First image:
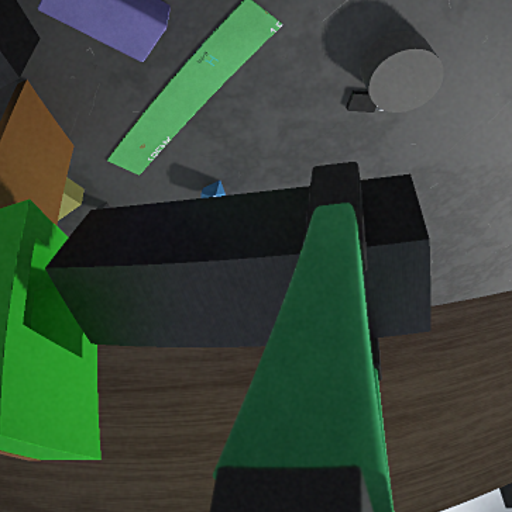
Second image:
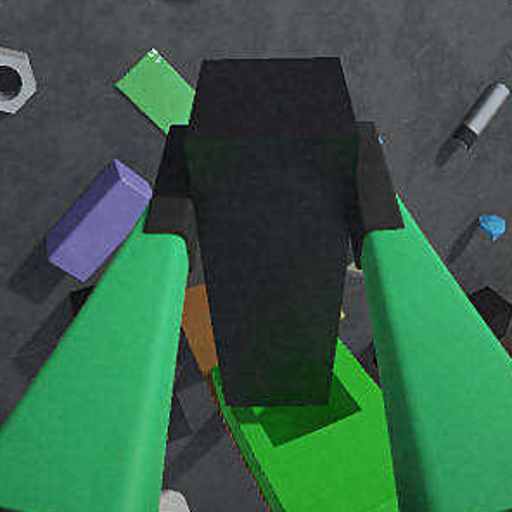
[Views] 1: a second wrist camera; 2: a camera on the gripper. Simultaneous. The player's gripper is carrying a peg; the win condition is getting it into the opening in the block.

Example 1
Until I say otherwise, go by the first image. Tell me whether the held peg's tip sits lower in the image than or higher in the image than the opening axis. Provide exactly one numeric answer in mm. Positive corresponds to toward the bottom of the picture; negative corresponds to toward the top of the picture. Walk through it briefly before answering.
Tip at (89, 275), opening at (57, 299)
Gap along the axis ≈ 20.0 mm
Pushed straight in, it lands at (49, 284)
Its miss has a component of 16.5 px toward the top of the picture
Scale that way ≈ 2.57 px/mm
Offset = 16.5 / 2.57 = 6.4 mm
Answer: -6.4
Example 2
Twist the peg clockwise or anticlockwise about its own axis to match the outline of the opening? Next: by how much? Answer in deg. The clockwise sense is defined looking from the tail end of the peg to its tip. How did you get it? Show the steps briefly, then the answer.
Across its tip, its midline runs from (69, 236) to (108, 310)
Matched to the opening, that would run from (61, 251) to (113, 296)
So it's rolled about 23° clockwise
Answer: 23° anticlockwise
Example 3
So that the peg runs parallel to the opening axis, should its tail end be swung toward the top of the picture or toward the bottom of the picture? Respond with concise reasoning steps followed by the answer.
Tip at (89, 275)
50 mm back along its center line: (209, 271)
If it were straight, that would be at (209, 247)
The difference has a component of 23.1 px toward the bottom of the picture
At about 2.97 px/mm, that's 23.1 / 2.97 = 7.8 mm
Its tail end leans asin(7.8 / 50) = 9° that way, so its tip points toward the top of the picture
Answer: Up
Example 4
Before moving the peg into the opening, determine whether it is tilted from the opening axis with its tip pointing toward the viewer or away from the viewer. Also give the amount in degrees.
6° away
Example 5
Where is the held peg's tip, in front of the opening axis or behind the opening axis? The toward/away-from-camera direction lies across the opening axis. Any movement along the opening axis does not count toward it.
In front
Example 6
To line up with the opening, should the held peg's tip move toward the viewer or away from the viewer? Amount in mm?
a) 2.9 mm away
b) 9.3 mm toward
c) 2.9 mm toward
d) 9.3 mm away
a
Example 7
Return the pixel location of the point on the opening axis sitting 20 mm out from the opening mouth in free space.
(97, 291)
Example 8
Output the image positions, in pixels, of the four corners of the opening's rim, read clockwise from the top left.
(35, 237), (86, 280), (82, 358), (22, 324)
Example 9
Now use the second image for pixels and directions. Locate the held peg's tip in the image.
(276, 365)
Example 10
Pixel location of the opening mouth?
(298, 397)
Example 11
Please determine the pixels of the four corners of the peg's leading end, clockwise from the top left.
(230, 328), (321, 326), (328, 405), (225, 406)
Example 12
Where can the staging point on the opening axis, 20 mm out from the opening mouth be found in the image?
(295, 366)
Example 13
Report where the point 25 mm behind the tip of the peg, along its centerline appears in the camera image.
(275, 329)
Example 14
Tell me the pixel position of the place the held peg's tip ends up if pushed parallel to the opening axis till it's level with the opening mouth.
(280, 396)
